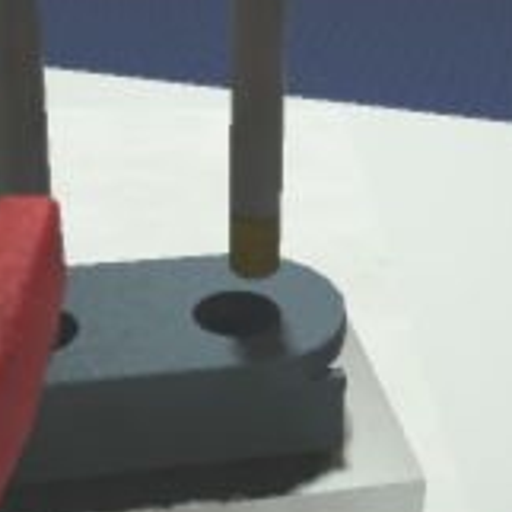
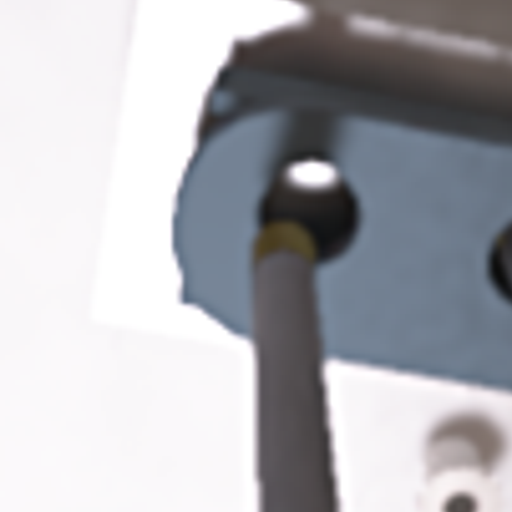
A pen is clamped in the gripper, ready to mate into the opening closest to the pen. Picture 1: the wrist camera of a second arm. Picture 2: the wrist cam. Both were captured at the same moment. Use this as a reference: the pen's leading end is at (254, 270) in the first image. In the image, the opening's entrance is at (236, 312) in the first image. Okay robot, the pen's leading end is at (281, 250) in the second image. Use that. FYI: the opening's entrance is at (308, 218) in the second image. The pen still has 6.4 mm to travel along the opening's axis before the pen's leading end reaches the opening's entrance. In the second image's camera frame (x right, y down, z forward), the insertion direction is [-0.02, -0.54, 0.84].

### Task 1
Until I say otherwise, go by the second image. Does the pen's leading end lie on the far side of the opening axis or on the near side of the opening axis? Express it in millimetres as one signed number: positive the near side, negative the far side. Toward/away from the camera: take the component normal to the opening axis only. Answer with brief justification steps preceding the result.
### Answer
The second image: leading end at (281, 250), opening at (308, 218)
The first image: leading end at (254, 270), opening at (236, 312)
Let g be the gap along the axis, d the offset away from the second image's camera, and s the offset to the right in the second image
s ≈ -4.3 mm
In the second image it looks 4.0 mm out along the axis: 0.35 g + 0.94 d + 0.02 s = 4.0
In the first image it looks 7.4 mm out along the axis: 0.85 g + 0.47 d - 0.24 s = 7.4
Solving: g = 6.4 mm, d = 2.0 mm
Answer: -2.0

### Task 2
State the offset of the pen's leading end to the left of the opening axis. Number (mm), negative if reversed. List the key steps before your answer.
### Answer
Leading end at (281, 250), opening at (308, 218)
Gap along the axis ≈ 6.4 mm
Pushed straight in, it lands at (280, 234)
Its miss has a component of 29.7 px left
Scale that way ≈ 6.85 px/mm
Offset = 29.7 / 6.85 = 4.3 mm
Answer: 4.3

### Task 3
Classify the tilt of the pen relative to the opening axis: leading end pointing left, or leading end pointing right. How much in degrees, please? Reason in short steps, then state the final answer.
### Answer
Leading end at (281, 250)
50 mm back along its center line: (291, 407)
If it were straight, that would be at (291, 407)
The difference has a component of 0.0 px right
At about 8.57 px/mm, that's 0.0 / 8.57 = 0.0 mm
Its tail end leans asin(0.0 / 50) = 0° that way
Answer: 0°
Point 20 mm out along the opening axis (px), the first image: (237, 210)
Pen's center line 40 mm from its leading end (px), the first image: (258, 52)
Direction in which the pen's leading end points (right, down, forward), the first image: [-0.04, 0.91, 0.42]
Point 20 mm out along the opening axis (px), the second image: (314, 270)
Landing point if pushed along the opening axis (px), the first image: (253, 301)
